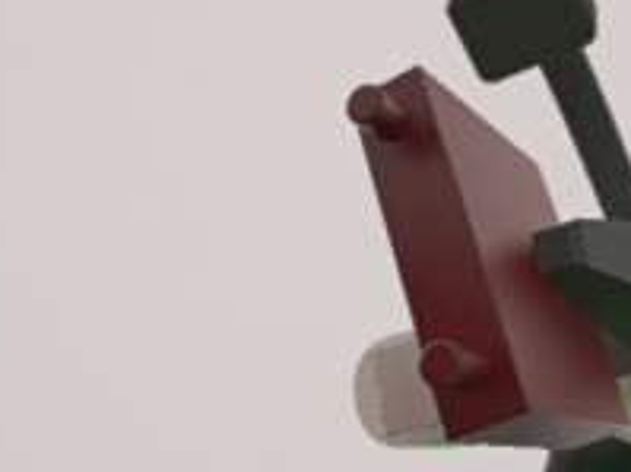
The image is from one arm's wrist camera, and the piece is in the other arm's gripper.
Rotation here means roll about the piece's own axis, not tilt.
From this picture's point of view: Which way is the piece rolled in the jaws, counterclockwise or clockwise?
counterclockwise

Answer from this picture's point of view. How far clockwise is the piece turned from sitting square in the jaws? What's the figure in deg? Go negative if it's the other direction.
-6.8
